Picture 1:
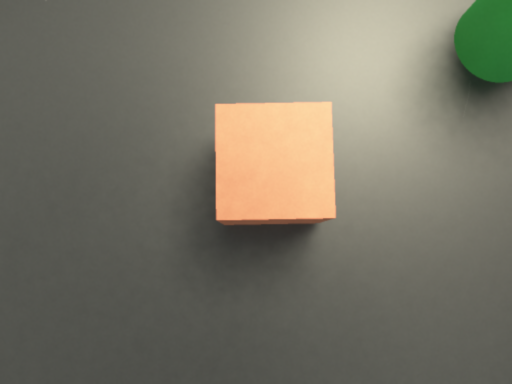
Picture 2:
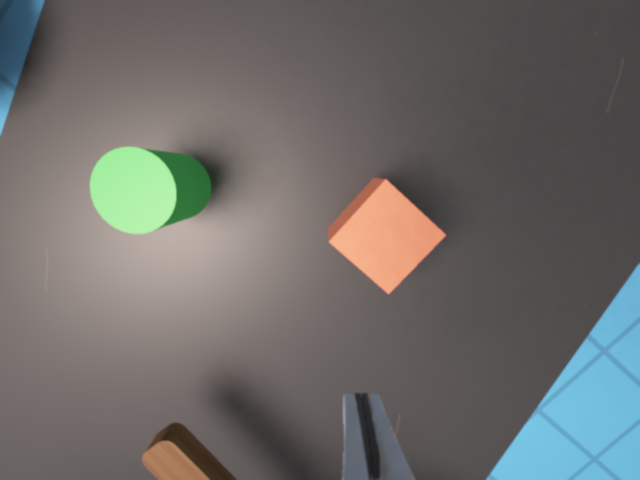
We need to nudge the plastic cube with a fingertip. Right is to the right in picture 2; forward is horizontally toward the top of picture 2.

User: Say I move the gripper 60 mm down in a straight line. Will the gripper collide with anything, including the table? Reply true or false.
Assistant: false
